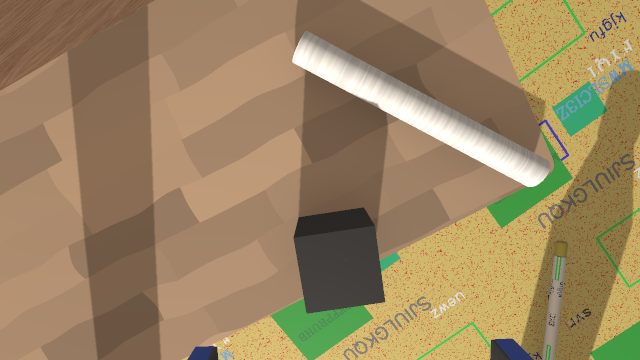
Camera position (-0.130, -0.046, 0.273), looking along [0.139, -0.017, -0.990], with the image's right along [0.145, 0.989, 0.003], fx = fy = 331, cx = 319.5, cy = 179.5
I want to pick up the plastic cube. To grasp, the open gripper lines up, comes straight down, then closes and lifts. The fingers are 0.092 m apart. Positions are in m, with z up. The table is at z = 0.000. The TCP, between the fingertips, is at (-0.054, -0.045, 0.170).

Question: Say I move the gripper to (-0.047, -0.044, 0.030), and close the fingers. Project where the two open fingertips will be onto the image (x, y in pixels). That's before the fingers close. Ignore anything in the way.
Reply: (276, 243) and (396, 240)

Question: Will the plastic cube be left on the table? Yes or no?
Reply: No
